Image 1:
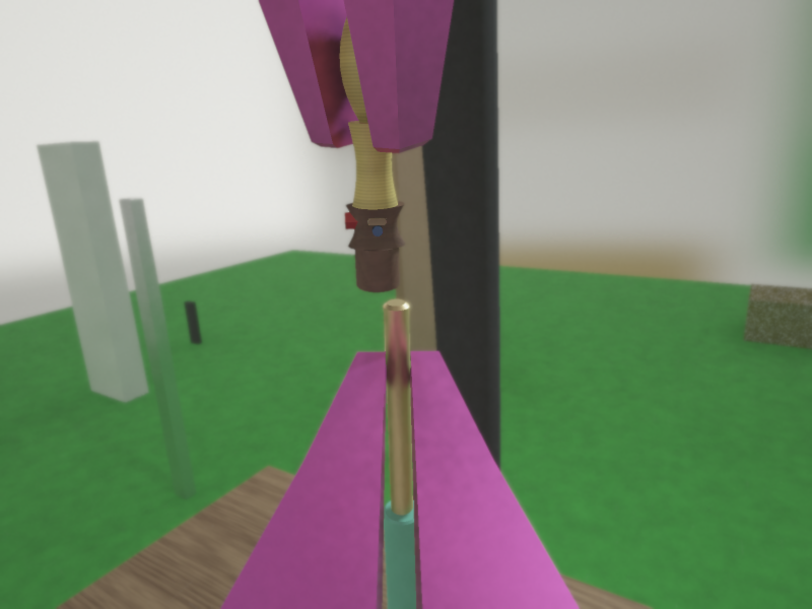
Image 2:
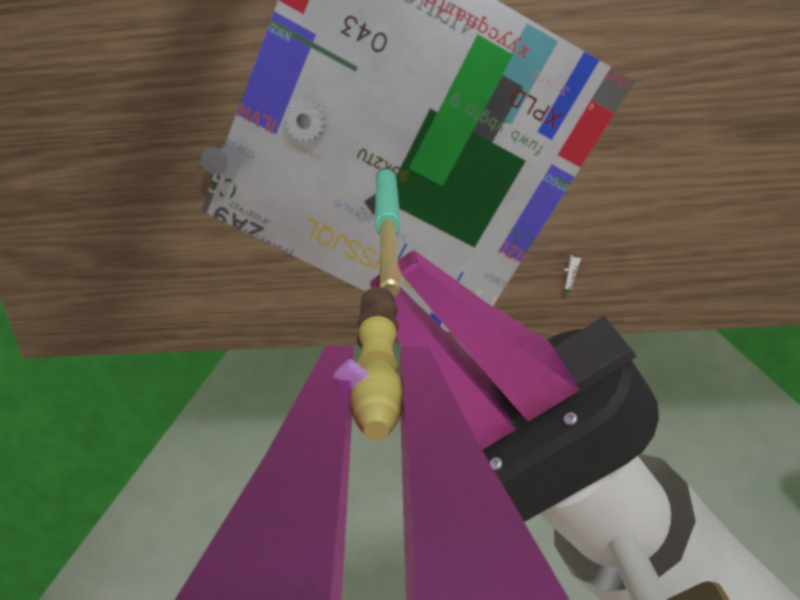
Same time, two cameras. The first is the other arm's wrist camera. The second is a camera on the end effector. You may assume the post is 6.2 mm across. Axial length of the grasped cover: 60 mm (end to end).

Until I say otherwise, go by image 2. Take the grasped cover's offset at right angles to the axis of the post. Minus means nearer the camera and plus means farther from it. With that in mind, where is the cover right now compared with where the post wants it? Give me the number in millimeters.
+2.0 mm
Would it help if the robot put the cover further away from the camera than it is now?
No
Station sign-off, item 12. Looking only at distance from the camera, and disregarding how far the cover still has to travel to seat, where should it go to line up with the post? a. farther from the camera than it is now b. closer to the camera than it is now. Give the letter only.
b
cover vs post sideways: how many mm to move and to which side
3.7 mm, right
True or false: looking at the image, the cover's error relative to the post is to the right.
False
